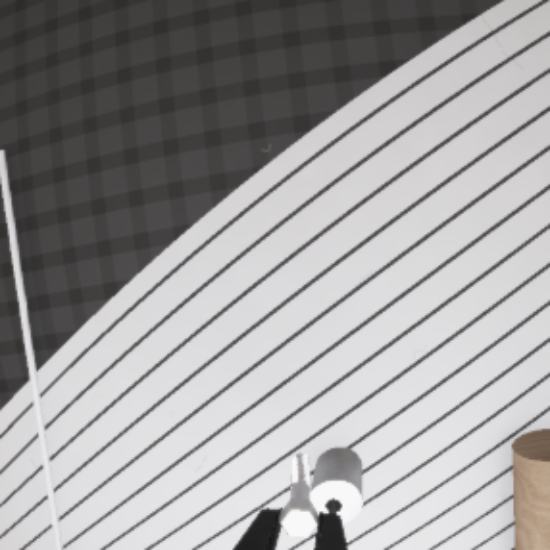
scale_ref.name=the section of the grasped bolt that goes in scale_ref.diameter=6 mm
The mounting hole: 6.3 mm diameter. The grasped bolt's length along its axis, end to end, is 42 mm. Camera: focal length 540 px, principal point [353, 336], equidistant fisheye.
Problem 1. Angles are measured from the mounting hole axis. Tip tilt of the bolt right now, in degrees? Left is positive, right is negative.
+5°

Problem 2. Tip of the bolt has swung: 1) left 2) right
1

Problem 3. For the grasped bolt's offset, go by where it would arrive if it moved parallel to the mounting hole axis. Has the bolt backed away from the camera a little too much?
No

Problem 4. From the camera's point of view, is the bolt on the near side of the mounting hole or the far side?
The near side.

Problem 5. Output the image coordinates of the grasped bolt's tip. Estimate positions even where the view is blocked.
[301, 460]

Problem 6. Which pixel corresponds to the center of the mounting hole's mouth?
[333, 505]

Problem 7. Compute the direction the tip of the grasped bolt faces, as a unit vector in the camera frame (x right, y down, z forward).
[-0.08, -0.20, 0.98]

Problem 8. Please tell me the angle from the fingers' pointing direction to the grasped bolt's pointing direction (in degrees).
5

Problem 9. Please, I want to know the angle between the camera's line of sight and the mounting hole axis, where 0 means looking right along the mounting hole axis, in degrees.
29

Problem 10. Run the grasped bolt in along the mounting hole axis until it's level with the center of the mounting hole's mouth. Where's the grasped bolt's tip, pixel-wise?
[304, 449]

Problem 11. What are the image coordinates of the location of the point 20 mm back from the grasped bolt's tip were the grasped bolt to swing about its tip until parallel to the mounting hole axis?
[294, 487]
